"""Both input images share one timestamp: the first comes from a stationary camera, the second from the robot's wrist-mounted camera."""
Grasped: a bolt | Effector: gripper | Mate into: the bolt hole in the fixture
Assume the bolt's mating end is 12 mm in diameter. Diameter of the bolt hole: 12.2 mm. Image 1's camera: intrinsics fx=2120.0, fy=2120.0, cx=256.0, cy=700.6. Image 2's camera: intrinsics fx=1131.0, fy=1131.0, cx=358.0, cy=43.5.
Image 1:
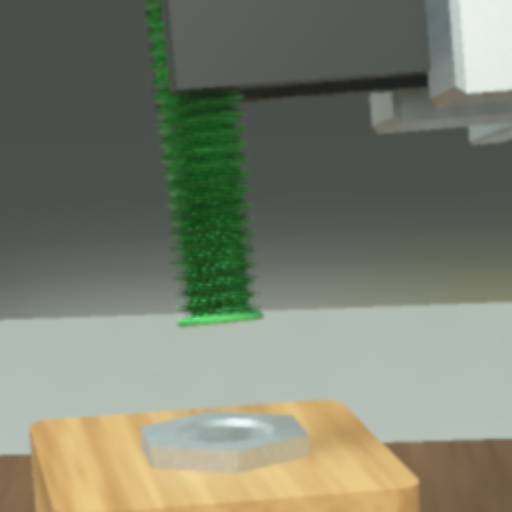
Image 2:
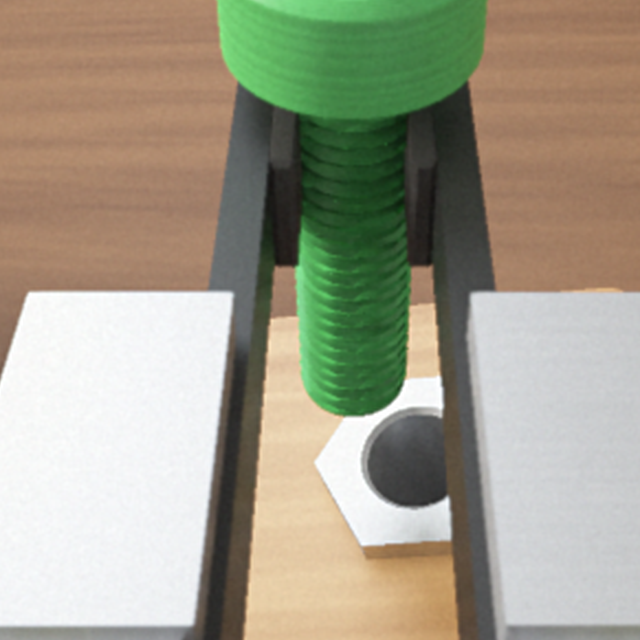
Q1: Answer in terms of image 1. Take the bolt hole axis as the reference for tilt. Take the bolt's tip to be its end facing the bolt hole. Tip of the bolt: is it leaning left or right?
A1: Right.
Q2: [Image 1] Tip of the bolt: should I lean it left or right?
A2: Left.
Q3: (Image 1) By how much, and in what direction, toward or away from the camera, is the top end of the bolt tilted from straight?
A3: 11° away from the camera
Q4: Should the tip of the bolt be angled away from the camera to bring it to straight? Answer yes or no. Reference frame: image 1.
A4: yes
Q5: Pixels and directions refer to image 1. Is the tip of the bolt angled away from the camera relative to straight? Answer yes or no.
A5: no
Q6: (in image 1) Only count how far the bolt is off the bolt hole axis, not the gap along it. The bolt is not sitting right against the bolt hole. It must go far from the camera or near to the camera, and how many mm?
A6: Far from the camera, by 4.5 mm.
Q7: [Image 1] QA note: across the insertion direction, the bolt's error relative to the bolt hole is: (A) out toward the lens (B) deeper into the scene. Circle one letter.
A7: A
